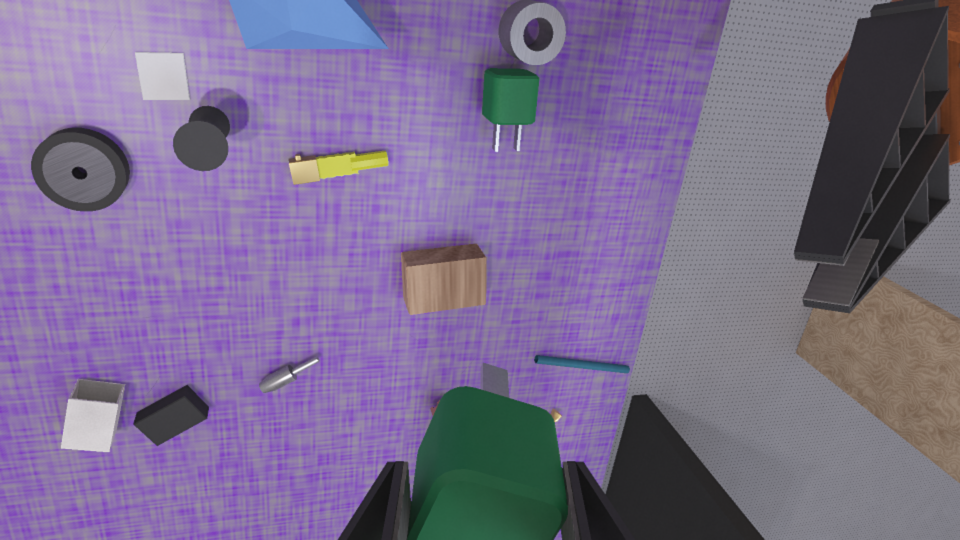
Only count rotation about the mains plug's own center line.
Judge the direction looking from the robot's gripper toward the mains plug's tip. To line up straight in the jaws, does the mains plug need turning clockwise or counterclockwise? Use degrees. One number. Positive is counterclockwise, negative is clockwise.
+21
